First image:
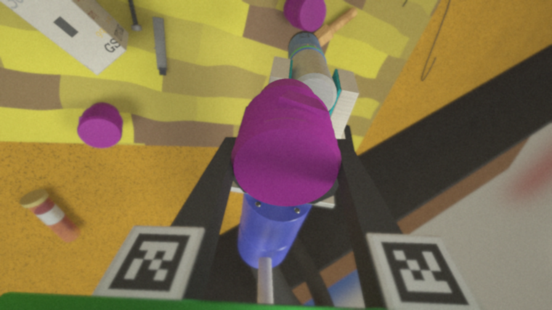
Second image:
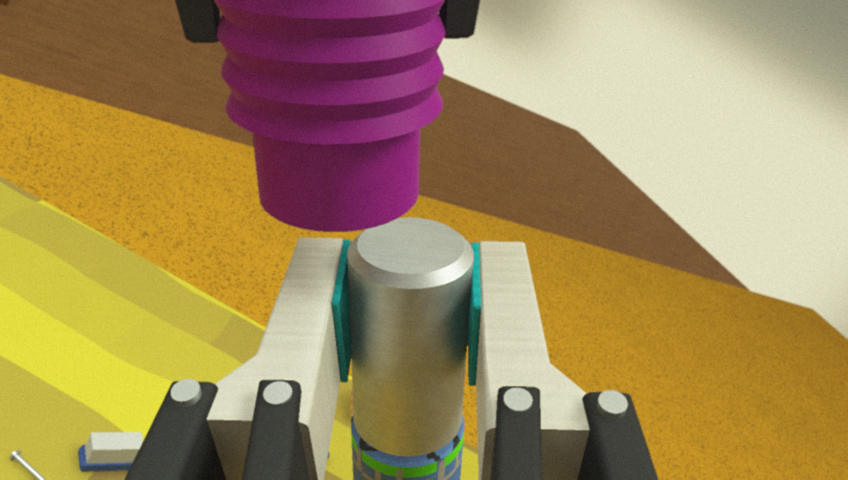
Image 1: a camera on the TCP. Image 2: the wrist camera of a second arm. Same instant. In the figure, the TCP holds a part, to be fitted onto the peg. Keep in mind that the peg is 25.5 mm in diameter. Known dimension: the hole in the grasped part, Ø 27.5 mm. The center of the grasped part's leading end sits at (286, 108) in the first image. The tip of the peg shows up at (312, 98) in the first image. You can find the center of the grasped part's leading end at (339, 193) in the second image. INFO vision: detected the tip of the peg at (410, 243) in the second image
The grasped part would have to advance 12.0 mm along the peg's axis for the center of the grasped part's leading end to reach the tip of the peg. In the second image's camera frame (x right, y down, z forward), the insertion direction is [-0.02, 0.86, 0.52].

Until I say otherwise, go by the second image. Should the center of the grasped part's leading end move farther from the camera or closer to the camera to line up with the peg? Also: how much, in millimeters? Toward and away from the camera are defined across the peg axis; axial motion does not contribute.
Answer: 0.9 mm farther
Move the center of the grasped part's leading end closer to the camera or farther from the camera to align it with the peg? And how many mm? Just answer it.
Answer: 0.9 mm farther
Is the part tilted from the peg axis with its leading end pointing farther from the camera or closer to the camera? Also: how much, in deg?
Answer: 0.0°
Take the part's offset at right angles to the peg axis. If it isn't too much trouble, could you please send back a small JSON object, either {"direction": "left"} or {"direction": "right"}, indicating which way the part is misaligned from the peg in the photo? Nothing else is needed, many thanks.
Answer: {"direction": "left"}
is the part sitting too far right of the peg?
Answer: no
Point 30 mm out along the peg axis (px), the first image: (318, 128)
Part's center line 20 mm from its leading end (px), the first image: (286, 130)
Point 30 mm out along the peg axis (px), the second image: (413, 100)
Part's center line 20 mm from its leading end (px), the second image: (335, 90)
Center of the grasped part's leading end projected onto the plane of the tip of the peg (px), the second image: (342, 247)
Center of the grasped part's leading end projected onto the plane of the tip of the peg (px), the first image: (286, 97)
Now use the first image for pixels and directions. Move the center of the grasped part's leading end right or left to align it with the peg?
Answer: Right
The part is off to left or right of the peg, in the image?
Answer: Left
